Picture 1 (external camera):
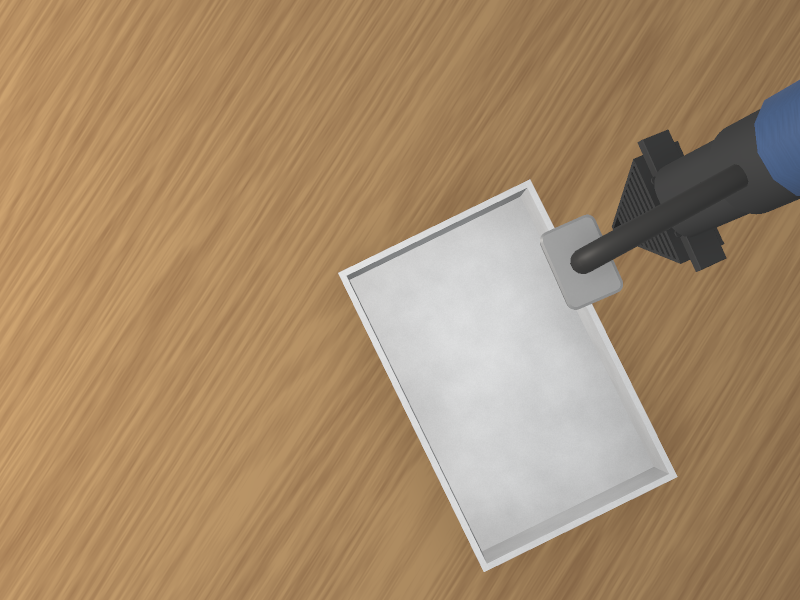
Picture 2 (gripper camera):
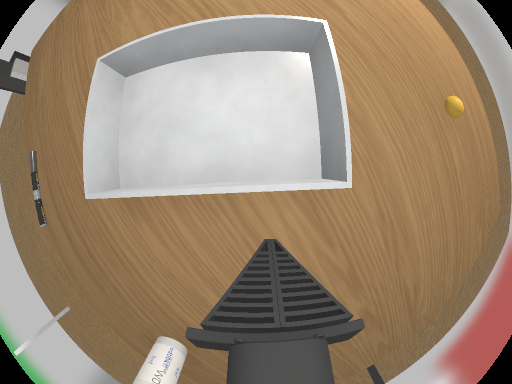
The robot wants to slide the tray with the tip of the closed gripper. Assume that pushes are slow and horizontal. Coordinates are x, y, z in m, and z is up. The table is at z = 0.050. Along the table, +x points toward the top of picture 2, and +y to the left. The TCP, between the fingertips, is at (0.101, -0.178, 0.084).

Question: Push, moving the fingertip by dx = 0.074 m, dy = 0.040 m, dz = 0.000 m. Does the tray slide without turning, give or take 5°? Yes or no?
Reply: Yes
